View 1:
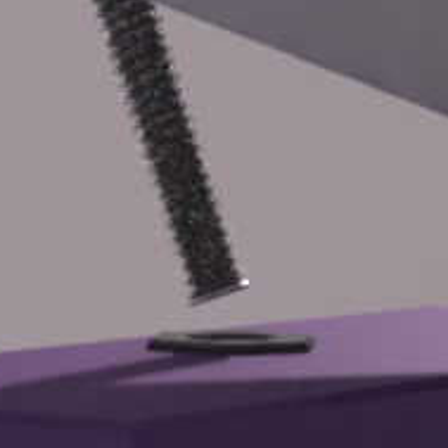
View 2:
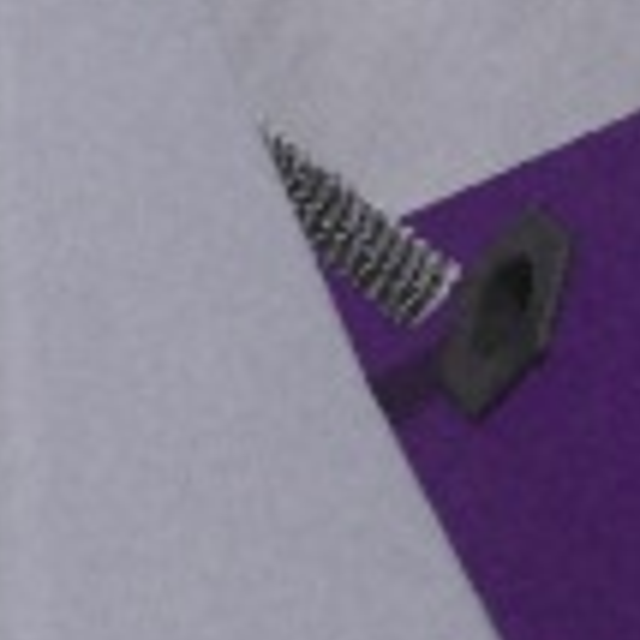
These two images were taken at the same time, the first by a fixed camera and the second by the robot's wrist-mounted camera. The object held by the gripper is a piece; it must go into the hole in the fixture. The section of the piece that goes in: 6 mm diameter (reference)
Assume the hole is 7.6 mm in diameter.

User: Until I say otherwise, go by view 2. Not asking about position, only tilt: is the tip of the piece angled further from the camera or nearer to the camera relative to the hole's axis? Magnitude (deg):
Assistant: 14° nearer
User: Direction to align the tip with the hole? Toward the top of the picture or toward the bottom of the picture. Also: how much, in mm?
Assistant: 1.3 mm up
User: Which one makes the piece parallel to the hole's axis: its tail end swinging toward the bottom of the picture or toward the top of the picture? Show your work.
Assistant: Tip at x=436, y=300
10 mm back along its center line: x=324, y=213
If it were straight, that would be at x=314, y=245
The difference has a component of 33.3 px toward the top of the picture
At about 14.47 px/mm, that's 33.3 / 14.47 = 2.3 mm
Its tail end leans asin(2.3 / 10) = 13° that way, so its tip points toward the bottom of the picture
So: down
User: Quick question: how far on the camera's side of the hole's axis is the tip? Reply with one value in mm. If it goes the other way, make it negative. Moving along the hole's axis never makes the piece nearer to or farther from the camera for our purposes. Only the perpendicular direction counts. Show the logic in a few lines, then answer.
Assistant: View 2: tip at x=436, y=300, hole at x=498, y=308
View 1: tip at x=219, y=297, hole at x=230, y=336
Let g be the gap along the axis, d the offset away from view 2's camera, and s the offset downward in view 2
s ≈ 1.3 mm
In view 2 it looks 4.2 mm out along the axis: 0.9 g + 0.43 d = 4.2
In view 1 it looks -1.0 mm across the axis (right is positive): -0.83 d + 0.56 s = -1.0
Solving: g = 3.7 mm, d = 2.1 mm
So: -2.1
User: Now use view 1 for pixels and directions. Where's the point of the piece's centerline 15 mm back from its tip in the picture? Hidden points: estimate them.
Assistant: x=167, y=136
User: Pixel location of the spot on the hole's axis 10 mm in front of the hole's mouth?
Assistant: x=232, y=224
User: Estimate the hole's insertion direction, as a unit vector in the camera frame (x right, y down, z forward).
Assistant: [0.00, 0.99, 0.14]
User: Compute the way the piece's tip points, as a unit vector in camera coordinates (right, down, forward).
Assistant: [0.31, 0.95, 0.05]
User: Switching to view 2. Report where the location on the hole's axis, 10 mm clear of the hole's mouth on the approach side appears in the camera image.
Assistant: x=377, y=253
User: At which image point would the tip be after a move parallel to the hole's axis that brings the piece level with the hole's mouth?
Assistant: x=479, y=319
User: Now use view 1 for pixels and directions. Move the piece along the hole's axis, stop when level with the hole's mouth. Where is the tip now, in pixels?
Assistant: x=219, y=338
